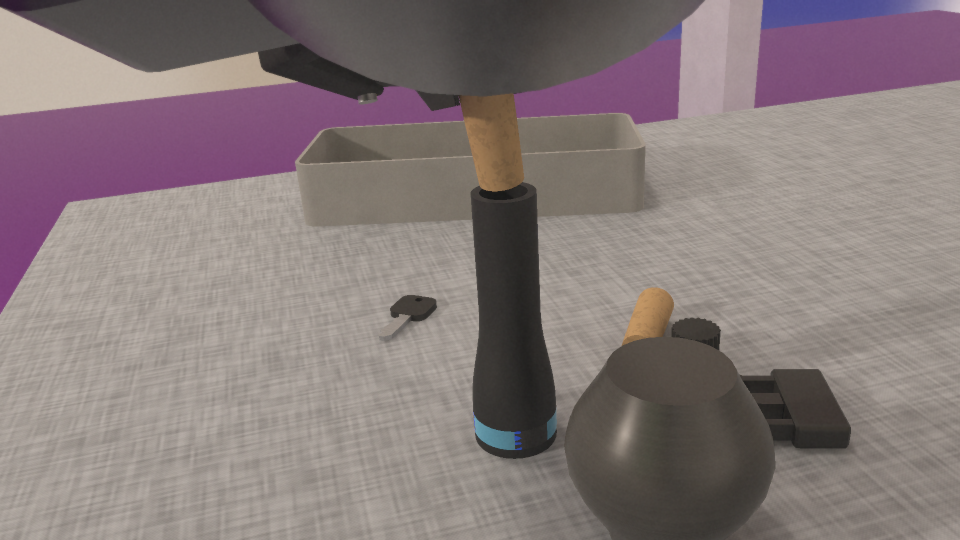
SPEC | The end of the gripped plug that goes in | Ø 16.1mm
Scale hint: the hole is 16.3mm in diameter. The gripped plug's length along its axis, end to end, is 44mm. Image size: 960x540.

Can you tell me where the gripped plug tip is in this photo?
(501, 180)
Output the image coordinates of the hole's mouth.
(503, 191)
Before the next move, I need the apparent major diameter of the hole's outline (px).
49 px
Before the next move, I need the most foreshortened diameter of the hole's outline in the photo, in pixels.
16 px
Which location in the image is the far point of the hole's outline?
(503, 183)
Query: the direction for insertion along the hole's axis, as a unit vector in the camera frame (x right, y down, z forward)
[0.06, 0.91, 0.42]
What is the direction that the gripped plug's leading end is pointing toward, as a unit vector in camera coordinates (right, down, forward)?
[0.18, 0.84, 0.52]
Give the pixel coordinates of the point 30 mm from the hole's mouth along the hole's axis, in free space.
(498, 102)
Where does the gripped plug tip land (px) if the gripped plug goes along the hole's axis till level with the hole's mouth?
(502, 201)
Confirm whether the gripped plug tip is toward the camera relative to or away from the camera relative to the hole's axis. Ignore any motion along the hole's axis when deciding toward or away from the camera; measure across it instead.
Toward
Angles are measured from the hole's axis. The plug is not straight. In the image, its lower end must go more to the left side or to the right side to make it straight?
left
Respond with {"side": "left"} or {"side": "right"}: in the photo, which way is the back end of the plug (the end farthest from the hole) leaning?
{"side": "left"}
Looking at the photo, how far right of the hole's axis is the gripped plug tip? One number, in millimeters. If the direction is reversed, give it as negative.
-0.4
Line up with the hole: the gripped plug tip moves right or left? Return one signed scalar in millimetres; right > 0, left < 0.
0.4
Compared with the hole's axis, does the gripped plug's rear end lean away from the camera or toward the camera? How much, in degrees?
Toward, 7.0 deg
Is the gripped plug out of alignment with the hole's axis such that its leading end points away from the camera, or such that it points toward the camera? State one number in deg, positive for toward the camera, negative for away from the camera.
-7.0
